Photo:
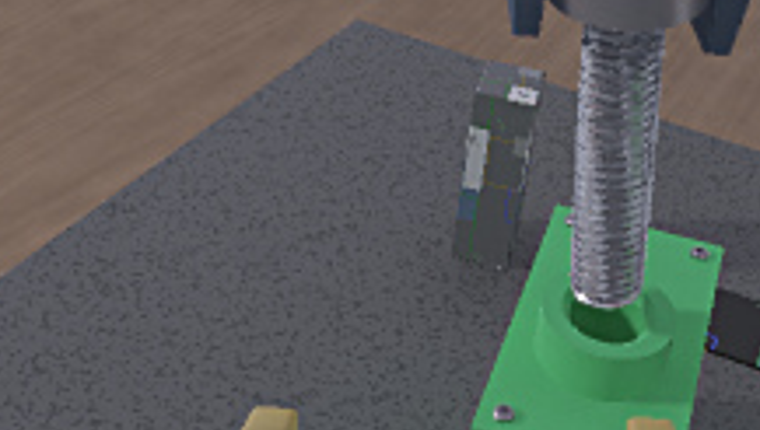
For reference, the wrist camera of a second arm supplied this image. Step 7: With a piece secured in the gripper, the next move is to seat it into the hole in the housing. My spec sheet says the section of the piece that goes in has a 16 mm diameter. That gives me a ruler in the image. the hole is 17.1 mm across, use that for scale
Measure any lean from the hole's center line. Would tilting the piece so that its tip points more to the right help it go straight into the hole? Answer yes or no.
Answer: no
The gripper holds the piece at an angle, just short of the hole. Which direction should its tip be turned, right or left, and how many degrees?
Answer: Left, 6 degrees
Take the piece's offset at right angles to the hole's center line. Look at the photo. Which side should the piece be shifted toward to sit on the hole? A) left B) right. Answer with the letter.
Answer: B
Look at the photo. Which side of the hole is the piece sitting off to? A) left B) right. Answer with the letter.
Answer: A
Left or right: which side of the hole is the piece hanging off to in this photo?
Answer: left
